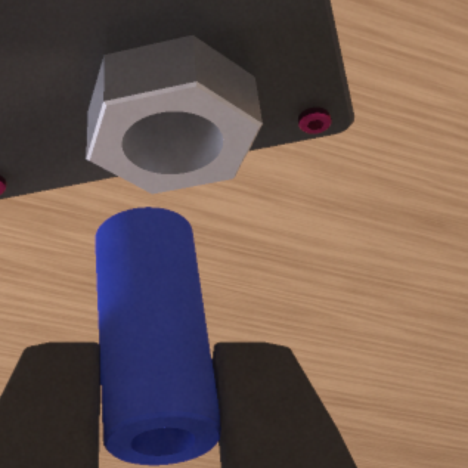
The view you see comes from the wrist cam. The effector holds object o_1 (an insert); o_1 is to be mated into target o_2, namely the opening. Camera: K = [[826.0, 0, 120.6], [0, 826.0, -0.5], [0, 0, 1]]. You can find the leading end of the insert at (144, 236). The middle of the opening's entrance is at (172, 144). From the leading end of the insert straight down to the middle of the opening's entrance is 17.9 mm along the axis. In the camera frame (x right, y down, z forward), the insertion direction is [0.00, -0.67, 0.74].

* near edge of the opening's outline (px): (171, 111)
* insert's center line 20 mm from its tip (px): (162, 431)
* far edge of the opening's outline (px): (173, 174)
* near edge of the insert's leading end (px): (141, 207)
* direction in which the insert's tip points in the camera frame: [-0.06, -0.64, 0.77]
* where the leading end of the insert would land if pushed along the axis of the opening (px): (141, 107)
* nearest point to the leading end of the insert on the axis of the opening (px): (179, 271)
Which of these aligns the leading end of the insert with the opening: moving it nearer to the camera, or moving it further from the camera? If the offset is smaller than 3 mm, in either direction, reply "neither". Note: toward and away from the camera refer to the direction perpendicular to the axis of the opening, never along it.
further
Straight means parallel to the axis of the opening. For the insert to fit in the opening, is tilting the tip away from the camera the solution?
No
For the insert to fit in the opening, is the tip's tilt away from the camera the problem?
Yes
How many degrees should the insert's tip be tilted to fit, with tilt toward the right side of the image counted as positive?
3°
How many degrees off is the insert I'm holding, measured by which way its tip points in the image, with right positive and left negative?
-3°
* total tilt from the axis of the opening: 4°
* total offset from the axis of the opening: 8.3 mm
